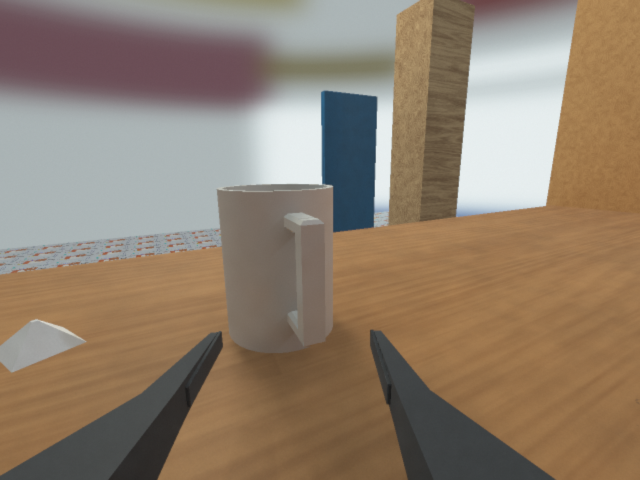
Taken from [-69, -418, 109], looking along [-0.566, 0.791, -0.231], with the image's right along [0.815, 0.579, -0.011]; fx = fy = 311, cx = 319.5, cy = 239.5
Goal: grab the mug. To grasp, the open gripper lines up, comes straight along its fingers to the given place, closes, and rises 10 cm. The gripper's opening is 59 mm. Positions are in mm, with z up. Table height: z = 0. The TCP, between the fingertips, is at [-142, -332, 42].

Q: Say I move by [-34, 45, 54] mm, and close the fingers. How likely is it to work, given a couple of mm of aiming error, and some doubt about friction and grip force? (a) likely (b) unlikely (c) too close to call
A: b

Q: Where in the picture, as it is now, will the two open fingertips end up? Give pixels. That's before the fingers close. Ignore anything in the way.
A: [243, 192] and [353, 190]

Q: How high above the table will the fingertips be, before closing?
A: 96 mm

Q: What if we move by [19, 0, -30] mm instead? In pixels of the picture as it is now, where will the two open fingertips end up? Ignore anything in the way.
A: [261, 424] and [413, 422]

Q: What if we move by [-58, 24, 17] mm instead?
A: [188, 259] and [295, 258]

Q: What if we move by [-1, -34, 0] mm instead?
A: [132, 385] and [318, 382]
